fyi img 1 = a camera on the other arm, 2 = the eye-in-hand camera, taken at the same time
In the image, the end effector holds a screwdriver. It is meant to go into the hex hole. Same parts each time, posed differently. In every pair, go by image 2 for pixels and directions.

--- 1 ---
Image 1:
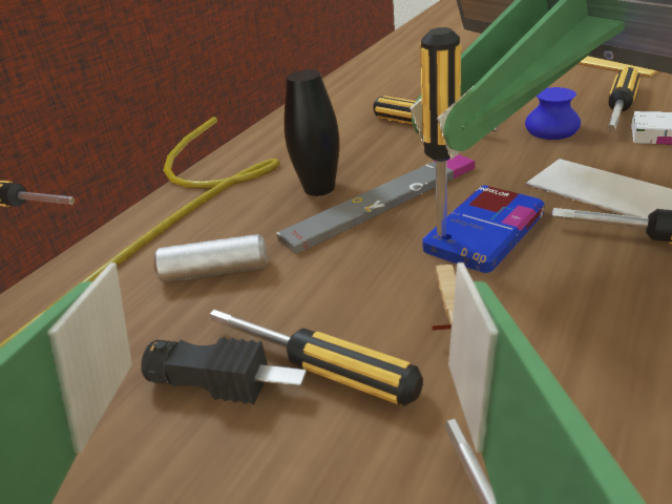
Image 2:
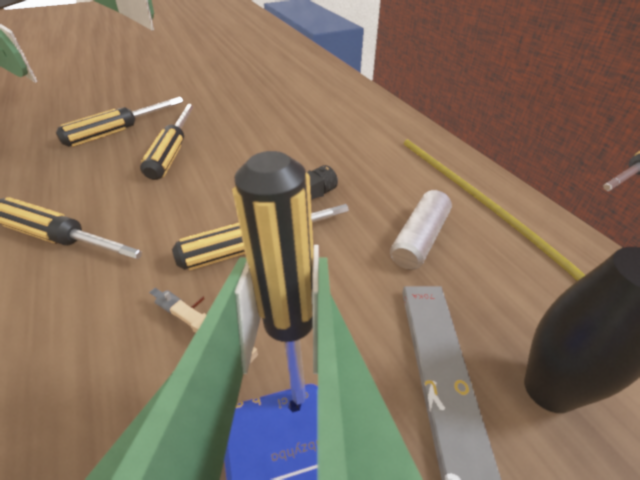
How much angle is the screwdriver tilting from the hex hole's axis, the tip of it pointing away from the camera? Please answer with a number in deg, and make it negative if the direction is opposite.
-2
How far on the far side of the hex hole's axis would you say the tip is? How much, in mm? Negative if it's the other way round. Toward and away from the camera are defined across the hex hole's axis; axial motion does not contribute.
+1.7
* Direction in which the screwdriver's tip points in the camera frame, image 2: [0.03, 0.76, 0.65]

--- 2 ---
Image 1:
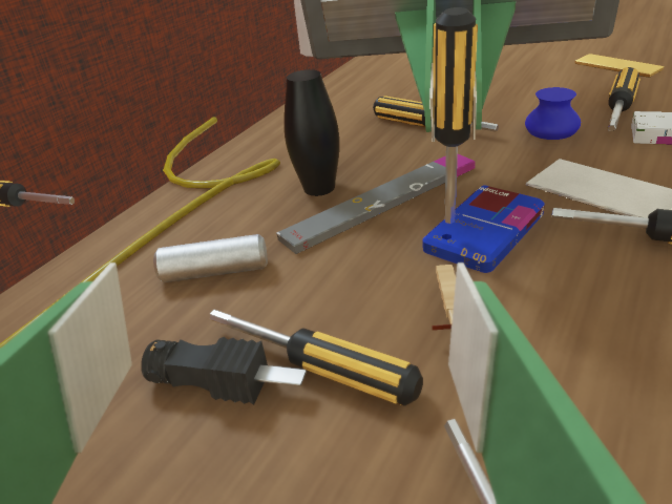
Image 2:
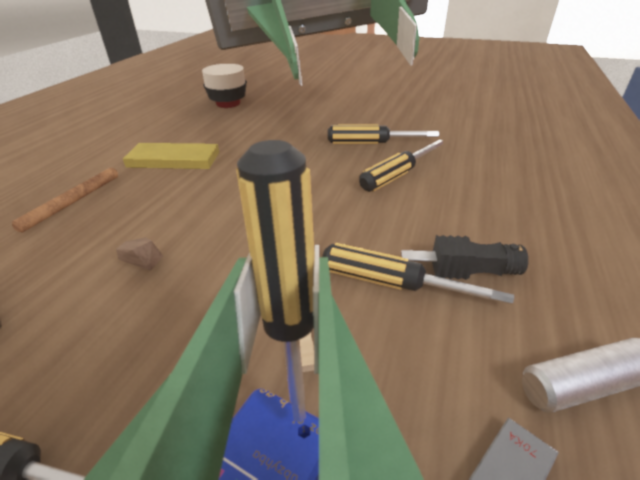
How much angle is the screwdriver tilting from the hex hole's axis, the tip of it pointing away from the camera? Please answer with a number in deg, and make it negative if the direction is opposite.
-5
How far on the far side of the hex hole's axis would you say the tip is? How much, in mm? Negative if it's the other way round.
+0.8
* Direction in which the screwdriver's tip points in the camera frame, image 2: [0.04, 0.84, 0.55]

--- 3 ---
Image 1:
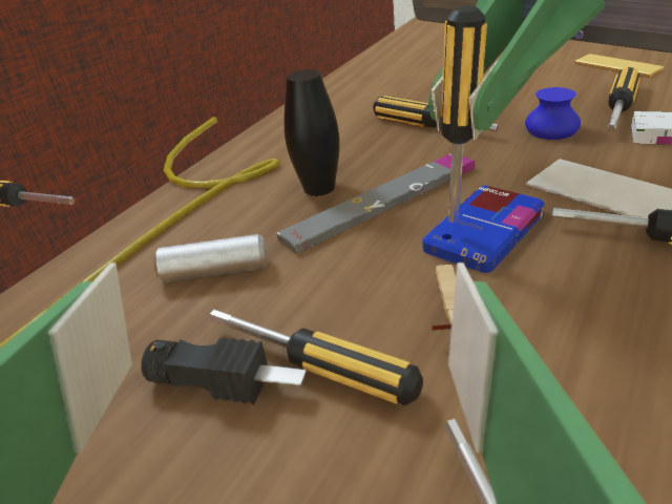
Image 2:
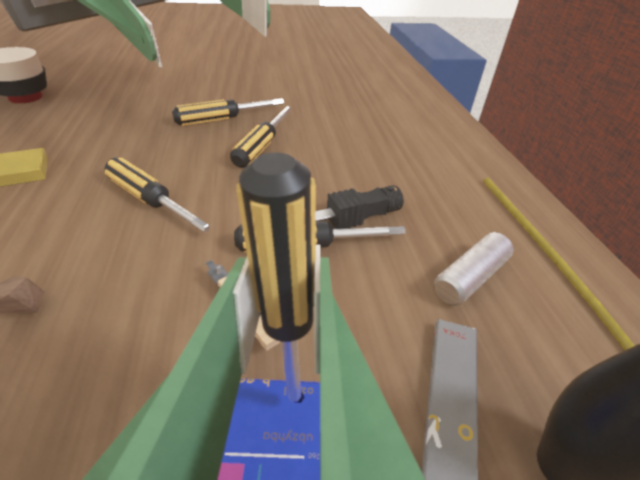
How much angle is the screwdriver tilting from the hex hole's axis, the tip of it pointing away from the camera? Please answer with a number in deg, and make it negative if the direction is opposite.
0
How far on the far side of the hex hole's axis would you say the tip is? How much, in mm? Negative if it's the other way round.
-3.6
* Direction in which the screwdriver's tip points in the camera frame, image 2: [0.00, 0.75, 0.66]
